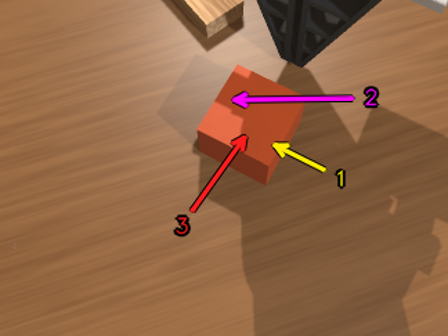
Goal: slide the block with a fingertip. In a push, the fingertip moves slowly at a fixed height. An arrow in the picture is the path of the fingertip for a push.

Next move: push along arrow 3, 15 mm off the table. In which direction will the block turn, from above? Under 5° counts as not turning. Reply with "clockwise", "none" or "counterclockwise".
none

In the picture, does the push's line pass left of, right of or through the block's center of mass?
Through it

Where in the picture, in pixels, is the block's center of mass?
[251, 125]

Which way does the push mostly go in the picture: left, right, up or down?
up

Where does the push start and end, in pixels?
From [192, 210] to [244, 137]
